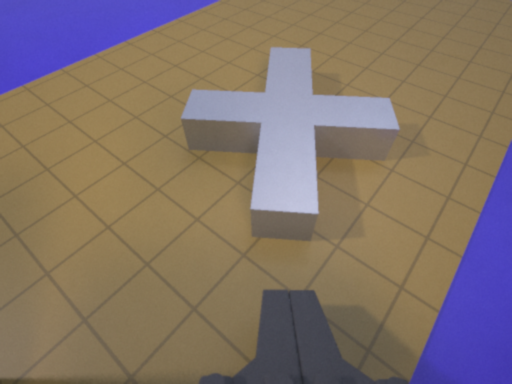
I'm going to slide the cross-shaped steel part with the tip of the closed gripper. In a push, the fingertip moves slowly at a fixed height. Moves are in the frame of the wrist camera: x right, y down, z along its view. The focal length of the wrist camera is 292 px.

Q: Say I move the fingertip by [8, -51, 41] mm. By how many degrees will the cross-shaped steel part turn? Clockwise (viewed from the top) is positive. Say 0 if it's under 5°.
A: 0

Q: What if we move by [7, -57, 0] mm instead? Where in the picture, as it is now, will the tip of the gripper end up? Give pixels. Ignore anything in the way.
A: [307, 155]
